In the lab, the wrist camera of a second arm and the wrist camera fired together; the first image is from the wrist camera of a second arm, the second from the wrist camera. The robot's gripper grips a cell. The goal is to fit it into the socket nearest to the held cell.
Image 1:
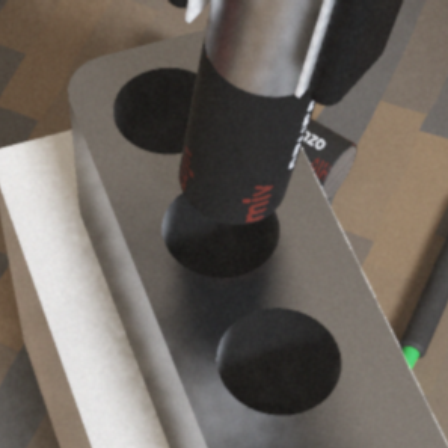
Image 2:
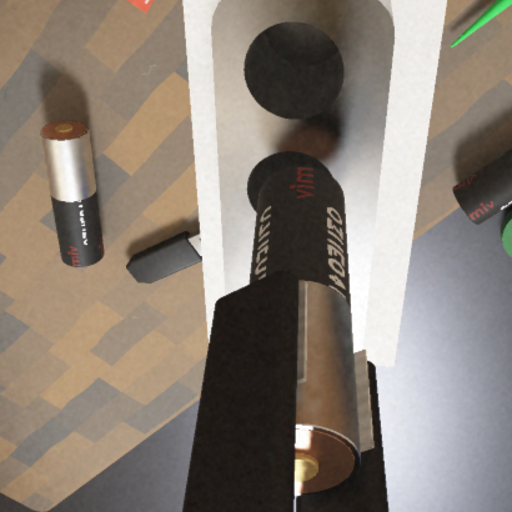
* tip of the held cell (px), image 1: [232, 178]
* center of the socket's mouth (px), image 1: [221, 228]
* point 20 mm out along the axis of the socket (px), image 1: [225, 162]
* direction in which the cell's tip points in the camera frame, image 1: [-0.08, 0.36, 0.93]
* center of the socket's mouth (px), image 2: [291, 191]
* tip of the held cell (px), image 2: [301, 201]
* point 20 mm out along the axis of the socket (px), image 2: [283, 234]
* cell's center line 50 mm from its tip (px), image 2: [297, 364]
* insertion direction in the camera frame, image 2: [0.07, -0.56, 0.83]
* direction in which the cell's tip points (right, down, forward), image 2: [0.01, -0.64, 0.77]
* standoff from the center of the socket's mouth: 10.0 mm
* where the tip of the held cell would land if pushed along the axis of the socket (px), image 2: [304, 180]
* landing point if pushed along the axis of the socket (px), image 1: [230, 210]

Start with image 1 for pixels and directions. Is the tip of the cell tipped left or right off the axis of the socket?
left

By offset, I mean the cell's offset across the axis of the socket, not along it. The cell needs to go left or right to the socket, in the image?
Left

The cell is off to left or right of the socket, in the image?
Right

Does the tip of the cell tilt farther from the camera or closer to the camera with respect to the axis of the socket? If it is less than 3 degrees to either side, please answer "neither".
farther

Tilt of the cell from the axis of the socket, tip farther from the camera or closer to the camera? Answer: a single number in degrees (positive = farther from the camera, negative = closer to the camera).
4

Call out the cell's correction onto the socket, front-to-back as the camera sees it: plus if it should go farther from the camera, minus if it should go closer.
-4.5 mm

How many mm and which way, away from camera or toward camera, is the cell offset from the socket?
4.5 mm away from the camera.

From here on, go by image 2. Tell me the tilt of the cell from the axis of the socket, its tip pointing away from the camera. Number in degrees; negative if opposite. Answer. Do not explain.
-5

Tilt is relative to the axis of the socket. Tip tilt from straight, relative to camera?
5° toward the camera.
